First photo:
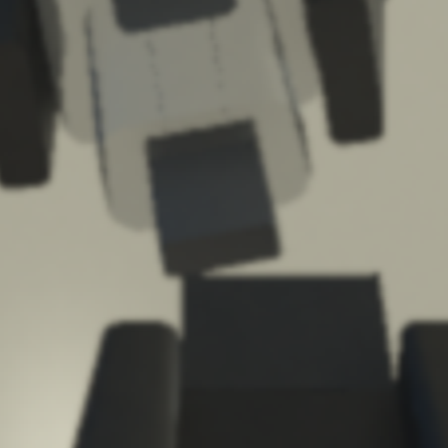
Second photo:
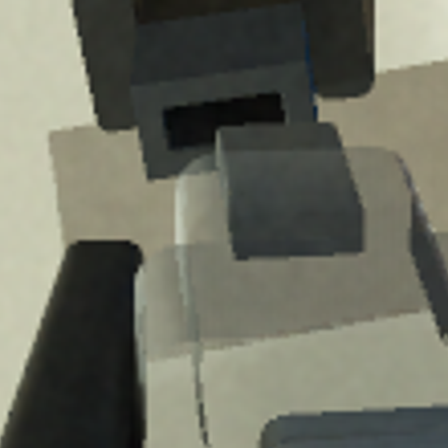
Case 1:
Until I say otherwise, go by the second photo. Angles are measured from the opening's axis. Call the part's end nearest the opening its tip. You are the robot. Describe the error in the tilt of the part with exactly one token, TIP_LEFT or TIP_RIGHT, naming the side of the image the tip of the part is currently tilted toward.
TIP_LEFT
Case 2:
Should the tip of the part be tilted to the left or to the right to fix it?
The tip should be tilted to the right.
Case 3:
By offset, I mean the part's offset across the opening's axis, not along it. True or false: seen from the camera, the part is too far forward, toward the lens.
True
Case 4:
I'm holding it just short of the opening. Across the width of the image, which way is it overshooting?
To the right.
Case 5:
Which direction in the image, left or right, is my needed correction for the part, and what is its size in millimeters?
Left, 4 mm
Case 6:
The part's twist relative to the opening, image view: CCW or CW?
CW
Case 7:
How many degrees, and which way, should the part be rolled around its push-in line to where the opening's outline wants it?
9° counterclockwise.
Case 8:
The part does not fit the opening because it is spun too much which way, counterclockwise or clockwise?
clockwise
